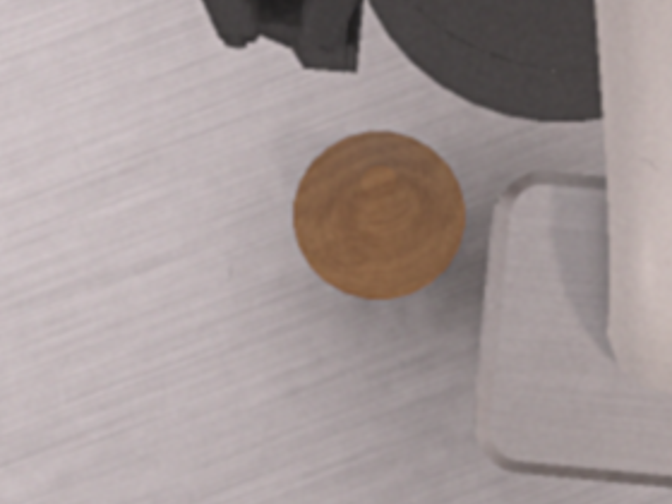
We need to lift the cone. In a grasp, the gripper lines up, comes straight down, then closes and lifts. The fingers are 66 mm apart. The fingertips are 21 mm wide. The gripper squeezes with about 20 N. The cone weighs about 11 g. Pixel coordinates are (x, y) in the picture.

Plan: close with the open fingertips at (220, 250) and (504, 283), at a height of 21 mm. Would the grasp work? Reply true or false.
false
